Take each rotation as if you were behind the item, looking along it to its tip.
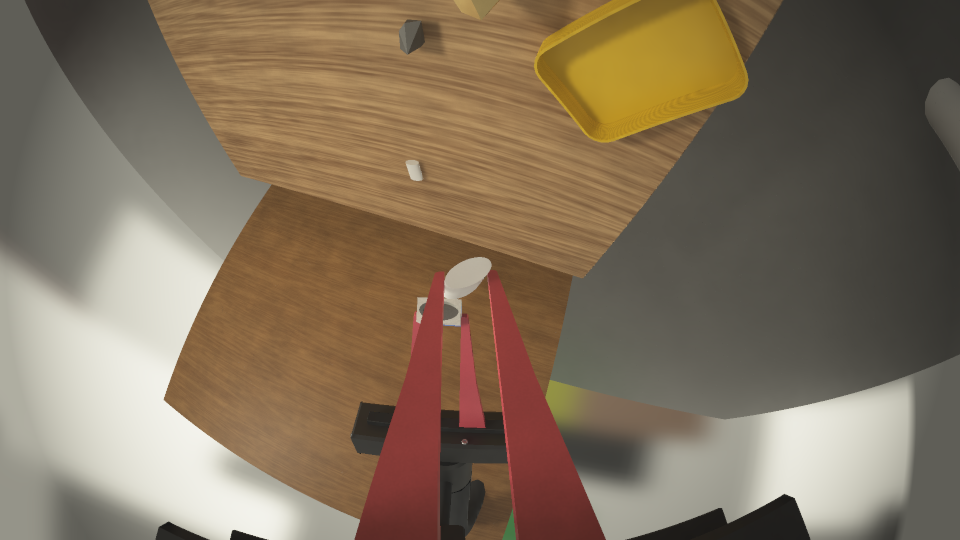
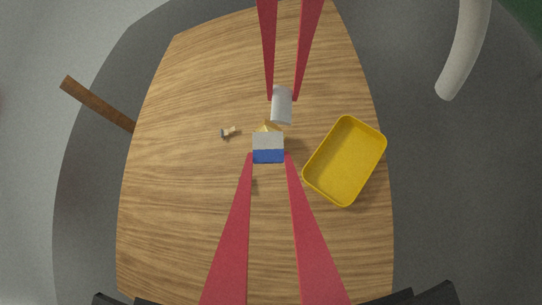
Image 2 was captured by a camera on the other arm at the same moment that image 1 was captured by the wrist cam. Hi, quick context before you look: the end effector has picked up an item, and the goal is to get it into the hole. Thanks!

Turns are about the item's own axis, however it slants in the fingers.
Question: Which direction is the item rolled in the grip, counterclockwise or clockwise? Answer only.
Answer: Counterclockwise
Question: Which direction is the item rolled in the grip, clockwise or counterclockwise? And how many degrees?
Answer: 25.2° counterclockwise
